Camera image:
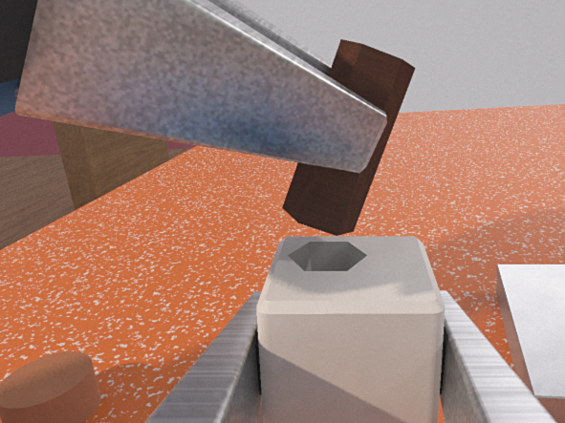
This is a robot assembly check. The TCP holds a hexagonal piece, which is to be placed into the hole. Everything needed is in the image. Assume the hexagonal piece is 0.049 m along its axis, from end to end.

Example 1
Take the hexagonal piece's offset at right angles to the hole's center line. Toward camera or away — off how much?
4.6 mm away from the camera.
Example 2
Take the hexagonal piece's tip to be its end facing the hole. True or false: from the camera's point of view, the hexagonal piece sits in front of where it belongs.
False
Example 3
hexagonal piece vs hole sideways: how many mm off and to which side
2.5 mm, left
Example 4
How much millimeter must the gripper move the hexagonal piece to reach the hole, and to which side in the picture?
2.5 mm to the right
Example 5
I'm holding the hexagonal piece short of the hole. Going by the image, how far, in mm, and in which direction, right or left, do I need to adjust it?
2.5 mm, right
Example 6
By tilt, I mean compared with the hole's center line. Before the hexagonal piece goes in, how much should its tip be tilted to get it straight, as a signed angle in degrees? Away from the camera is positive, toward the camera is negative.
+5°
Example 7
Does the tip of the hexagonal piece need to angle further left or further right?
Further right
